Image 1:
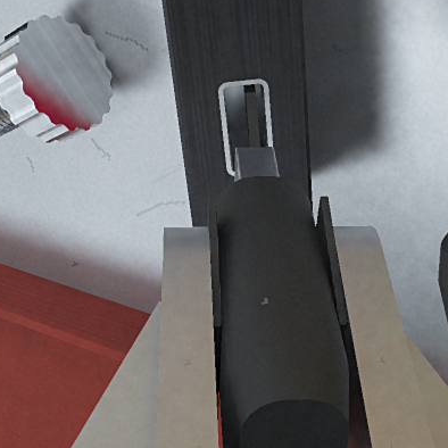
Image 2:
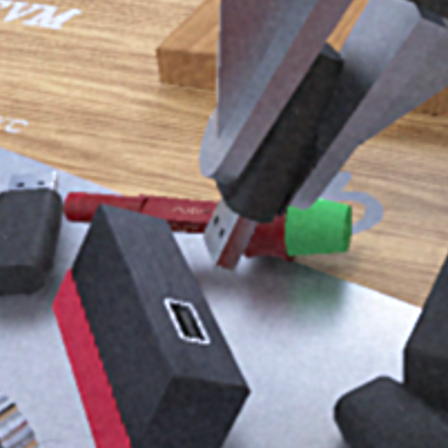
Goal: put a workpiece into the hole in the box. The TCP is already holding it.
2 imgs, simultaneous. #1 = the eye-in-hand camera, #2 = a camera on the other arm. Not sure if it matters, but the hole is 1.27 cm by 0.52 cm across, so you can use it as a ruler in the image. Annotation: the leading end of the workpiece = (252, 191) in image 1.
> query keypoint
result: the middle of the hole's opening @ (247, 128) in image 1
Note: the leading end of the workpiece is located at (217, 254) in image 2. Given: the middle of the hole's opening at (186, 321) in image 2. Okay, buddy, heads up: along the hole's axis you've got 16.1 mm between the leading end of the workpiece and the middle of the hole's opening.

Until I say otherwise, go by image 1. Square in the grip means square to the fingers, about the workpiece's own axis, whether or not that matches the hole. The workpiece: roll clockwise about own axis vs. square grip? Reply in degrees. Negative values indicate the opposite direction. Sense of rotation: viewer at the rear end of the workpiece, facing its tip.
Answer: 0
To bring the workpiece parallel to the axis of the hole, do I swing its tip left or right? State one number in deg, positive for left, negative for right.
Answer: -1
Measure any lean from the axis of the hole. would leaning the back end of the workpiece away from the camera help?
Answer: yes
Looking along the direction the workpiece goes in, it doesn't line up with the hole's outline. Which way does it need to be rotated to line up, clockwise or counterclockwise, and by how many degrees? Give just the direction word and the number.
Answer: counterclockwise 7
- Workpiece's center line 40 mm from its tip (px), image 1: (285, 422)
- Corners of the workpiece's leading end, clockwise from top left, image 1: (235, 146), (274, 145), (269, 234), (232, 234)
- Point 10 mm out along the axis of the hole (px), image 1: (251, 167)
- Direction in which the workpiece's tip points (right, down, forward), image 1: [-0.05, -0.54, 0.84]
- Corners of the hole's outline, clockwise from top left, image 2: (167, 301), (189, 305), (206, 341), (183, 337)
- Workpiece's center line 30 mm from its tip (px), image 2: (282, 119)
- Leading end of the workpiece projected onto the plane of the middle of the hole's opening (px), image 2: (185, 320)
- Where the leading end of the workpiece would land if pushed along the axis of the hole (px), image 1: (245, 127)
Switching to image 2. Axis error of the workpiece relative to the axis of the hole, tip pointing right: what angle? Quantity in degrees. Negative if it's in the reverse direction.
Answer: 1
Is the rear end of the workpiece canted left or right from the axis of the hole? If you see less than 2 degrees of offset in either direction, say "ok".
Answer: ok
